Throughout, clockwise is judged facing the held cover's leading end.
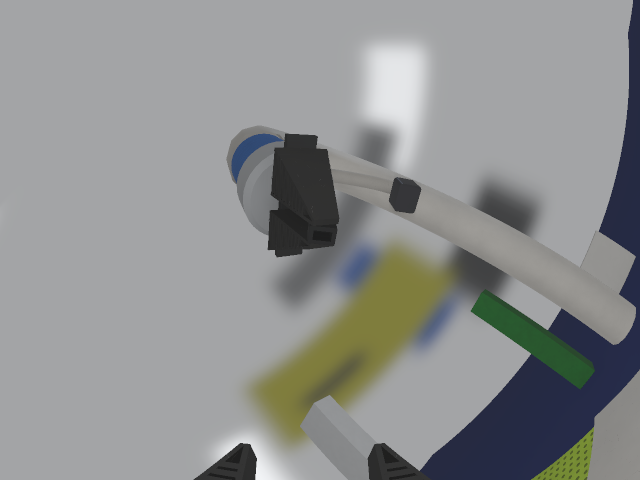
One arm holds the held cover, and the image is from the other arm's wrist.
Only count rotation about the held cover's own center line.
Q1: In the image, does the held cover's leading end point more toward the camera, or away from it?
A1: Toward
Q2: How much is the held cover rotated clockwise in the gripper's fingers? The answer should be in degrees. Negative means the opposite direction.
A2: 0
